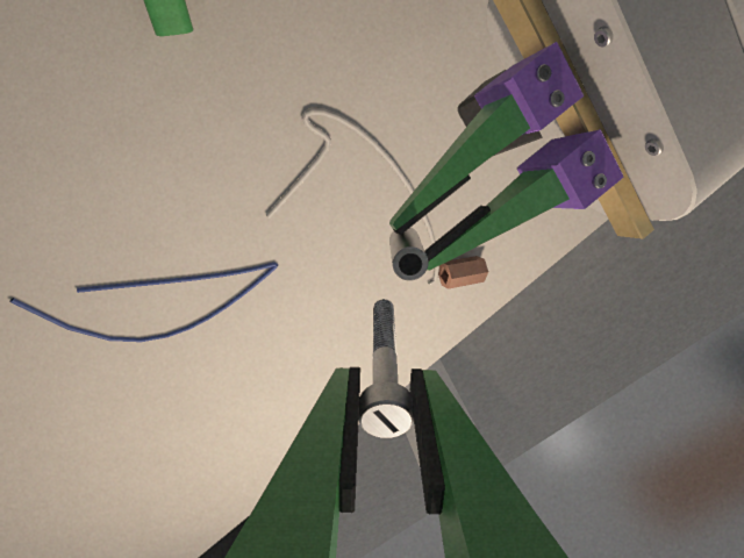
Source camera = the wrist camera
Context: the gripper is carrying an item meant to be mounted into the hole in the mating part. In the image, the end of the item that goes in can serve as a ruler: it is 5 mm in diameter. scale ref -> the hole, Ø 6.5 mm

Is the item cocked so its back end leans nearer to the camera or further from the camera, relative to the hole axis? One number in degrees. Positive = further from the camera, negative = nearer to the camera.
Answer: +11
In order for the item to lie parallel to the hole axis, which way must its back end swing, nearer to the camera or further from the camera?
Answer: Nearer
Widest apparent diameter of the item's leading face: 20 px
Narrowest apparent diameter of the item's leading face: 16 px
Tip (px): [383, 307]
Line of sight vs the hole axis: 20°
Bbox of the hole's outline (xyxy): [398, 253, 422, 275]
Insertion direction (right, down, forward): [-0.01, -0.36, 0.93]
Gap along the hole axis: 18.6 mm
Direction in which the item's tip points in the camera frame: [0.00, -0.54, 0.84]
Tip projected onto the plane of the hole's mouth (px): [382, 279]
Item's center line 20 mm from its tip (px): [385, 366]
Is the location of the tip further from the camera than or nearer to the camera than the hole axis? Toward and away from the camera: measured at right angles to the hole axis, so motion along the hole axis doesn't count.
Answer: Further
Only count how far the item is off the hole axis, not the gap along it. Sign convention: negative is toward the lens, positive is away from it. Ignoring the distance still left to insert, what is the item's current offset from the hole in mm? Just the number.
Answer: 3.0
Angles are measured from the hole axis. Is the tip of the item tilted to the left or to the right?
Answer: The tip is tilted to the right.
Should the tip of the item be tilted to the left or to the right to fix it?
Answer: The tip should be tilted to the left.
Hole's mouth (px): [410, 264]
